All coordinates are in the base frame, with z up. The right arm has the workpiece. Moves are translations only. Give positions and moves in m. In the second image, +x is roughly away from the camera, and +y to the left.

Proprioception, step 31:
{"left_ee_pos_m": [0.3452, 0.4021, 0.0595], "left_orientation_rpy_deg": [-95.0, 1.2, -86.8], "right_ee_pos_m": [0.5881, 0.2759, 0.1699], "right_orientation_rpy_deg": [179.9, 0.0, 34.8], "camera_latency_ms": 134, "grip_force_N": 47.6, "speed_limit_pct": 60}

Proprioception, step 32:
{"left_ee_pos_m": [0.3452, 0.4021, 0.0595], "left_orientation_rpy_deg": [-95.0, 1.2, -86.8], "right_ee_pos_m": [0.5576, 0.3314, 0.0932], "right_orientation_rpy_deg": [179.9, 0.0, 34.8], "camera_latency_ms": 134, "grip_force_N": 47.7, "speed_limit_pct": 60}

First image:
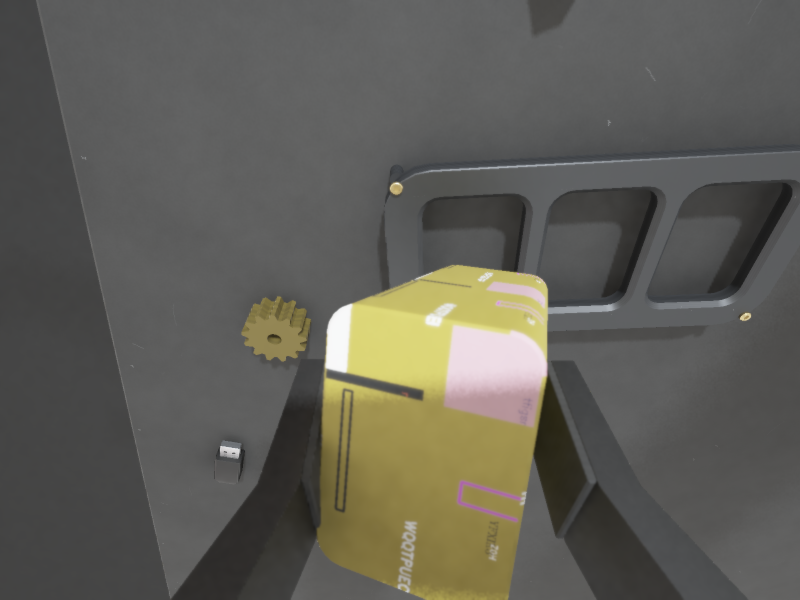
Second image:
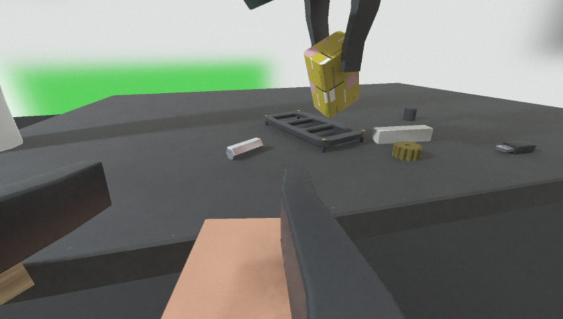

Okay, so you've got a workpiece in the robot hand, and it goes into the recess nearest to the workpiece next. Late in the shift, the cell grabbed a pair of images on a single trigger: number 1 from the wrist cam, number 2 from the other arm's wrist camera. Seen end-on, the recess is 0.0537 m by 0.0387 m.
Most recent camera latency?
134 ms

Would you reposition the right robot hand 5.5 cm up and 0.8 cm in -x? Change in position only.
[-0.0080, 0.0000, 0.0550]

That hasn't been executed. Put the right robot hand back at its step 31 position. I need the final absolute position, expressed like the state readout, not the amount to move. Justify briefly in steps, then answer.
Now at [0.5576, 0.3314, 0.0932]
Move by [0.0305, -0.0555, 0.0767]
x: 0.5576 + 0.0305 = 0.5881
y: 0.3314 - 0.0555 = 0.2759
z: 0.0932 + 0.0767 = 0.1699
Answer: [0.5881, 0.2759, 0.1699]
